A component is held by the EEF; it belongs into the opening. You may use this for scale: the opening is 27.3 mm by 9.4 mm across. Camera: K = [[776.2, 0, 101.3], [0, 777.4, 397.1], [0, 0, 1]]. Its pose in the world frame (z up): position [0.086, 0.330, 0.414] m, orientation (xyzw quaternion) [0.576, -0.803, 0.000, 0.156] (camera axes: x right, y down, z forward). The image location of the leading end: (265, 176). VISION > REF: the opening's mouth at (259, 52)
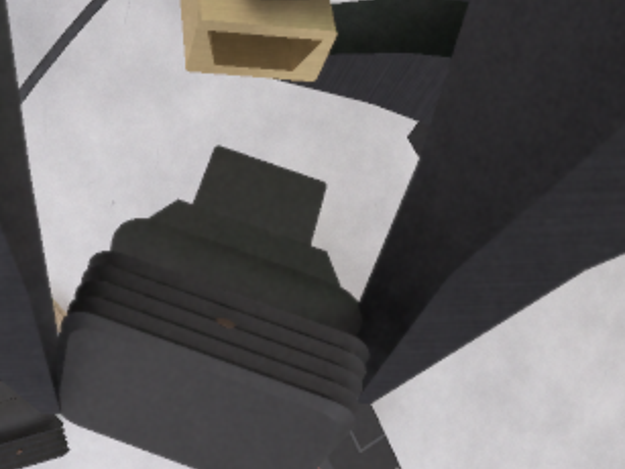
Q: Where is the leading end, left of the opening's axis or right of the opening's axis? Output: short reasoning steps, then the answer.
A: Leading end at (265, 176), opening at (259, 52)
Gap along the axis ≈ 32.3 mm
Pushed straight in, it lands at (251, 69)
Its miss has a component of 10.0 px left
Scale that way ≈ 4.38 px/mm
Offset = 10.0 / 4.38 = 2.3 mm
Answer: left
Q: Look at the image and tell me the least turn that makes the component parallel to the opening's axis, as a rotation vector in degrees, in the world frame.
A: [11, -5, 17]
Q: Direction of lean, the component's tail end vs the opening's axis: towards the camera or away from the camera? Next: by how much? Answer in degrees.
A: towards, 12°
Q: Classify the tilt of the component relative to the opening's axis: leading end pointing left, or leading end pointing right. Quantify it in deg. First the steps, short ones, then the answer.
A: Leading end at (265, 176)
50 mm back along its center line: (207, 352)
If it were straight, that would be at (292, 378)
The difference has a component of 78.4 px left
At about 5.26 px/mm, that's 78.4 / 5.26 = 14.9 mm
Its tail end leans asin(14.9 / 50) = 17° that way, so its leading end points right
Answer: right, 17°
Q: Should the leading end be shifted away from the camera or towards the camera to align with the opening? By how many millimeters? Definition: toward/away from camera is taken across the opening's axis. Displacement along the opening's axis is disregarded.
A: towards, 4.7 mm
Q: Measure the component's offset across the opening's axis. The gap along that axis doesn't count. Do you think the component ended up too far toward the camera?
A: No
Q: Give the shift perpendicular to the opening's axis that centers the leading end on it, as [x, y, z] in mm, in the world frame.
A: [2.9, -0.7, 4.3]
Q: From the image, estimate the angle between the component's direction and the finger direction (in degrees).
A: 83°
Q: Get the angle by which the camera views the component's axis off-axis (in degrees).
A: 42°
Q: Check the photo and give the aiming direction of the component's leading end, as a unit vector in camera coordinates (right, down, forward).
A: [0.33, -0.81, 0.49]
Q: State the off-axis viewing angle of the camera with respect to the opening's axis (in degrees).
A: 43°
